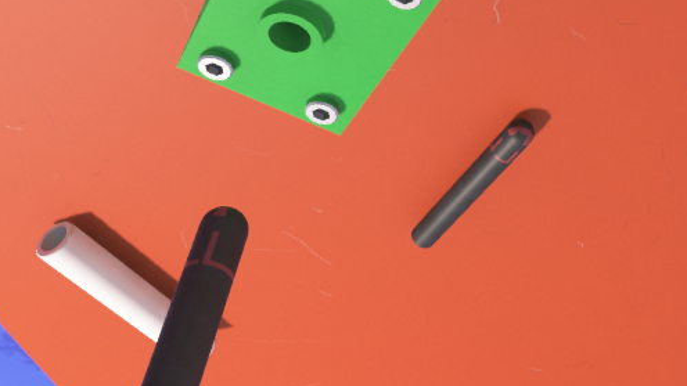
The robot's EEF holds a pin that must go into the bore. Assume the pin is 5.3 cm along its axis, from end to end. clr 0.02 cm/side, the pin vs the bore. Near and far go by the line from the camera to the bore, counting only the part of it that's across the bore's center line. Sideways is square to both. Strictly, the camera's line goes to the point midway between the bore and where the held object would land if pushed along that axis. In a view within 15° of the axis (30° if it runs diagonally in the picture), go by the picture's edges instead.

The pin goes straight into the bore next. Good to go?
Yes. It's lined up and straight, so guide it straight in.
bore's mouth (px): x=289, y=37
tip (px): x=230, y=211
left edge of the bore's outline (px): x=268, y=30
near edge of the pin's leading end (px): x=232, y=205
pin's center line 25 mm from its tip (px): x=174, y=372
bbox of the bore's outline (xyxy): [268, 21, 311, 52]
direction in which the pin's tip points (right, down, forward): [0.05, -0.76, 0.65]
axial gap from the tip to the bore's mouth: 35 mm
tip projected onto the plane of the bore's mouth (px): x=289, y=37
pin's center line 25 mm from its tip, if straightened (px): x=175, y=372
